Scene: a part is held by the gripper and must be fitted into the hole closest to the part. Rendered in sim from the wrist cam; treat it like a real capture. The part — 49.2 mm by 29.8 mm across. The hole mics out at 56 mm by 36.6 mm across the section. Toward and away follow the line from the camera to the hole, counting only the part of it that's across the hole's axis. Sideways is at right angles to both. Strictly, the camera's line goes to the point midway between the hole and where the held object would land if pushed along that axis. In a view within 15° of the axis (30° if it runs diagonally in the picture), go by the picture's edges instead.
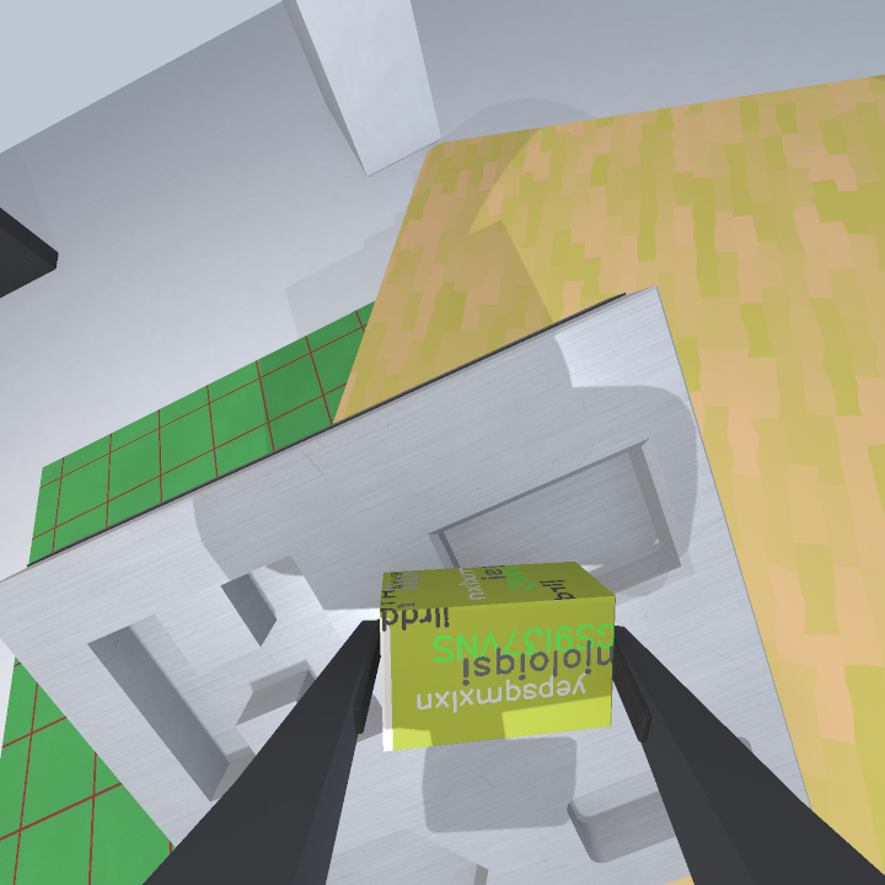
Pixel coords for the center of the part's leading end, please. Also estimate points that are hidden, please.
[481, 621]
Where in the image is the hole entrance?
[565, 554]
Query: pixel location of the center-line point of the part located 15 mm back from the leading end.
[495, 657]
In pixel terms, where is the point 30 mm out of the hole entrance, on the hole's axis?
[618, 630]
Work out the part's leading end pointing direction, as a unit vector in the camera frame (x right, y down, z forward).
[-0.12, -0.10, 0.99]
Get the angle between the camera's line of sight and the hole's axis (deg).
32.8
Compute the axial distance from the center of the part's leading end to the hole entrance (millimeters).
3.9
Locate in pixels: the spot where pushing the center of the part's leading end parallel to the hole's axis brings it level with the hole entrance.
[479, 612]
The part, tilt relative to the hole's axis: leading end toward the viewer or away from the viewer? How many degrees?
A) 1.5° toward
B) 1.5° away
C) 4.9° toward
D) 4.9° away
D
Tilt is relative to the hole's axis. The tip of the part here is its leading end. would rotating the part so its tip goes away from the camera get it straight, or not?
no
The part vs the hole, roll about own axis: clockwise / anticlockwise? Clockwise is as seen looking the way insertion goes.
Clockwise
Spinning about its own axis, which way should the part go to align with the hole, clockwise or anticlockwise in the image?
It should go anticlockwise.
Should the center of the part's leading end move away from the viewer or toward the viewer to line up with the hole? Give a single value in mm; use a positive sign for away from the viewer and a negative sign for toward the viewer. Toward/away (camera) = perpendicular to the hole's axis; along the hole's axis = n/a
-6.9
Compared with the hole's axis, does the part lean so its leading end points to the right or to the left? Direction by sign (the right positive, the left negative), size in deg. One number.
-7.1
